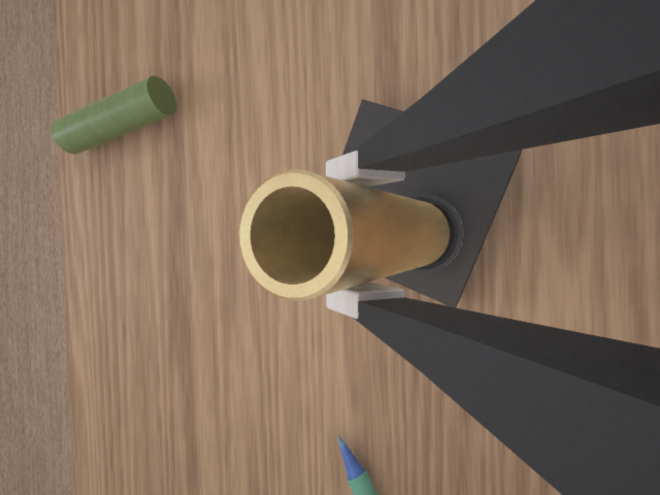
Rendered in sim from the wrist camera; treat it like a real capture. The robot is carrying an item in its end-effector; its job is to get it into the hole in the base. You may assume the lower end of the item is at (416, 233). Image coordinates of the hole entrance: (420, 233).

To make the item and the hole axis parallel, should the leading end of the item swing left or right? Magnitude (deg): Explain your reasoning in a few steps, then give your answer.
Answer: Leading end at (416, 233)
50 mm back along its center line: (383, 234)
If it were straight, that would be at (393, 234)
The difference has a component of 10.5 px left
At about 2.56 px/mm, that's 10.5 / 2.56 = 4.1 mm
Its back end leans asin(4.1 / 50) = 5° that way, so its leading end points right
So: left, 5°

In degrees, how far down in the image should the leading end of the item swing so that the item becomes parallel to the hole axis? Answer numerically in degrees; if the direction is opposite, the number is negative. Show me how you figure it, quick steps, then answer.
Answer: Leading end at (416, 233)
50 mm back along its center line: (383, 234)
If it were straight, that would be at (393, 234)
The difference has a component of 0.1 px up in the image
At about 2.61 px/mm, that's 0.1 / 2.61 = 0.0 mm
Its back end leans asin(0.0 / 50) = 0° that way
So: 0
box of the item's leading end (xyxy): [385, 201, 449, 266]
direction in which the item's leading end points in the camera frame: [0.43, -0.02, 0.90]
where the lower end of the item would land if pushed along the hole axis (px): (420, 233)
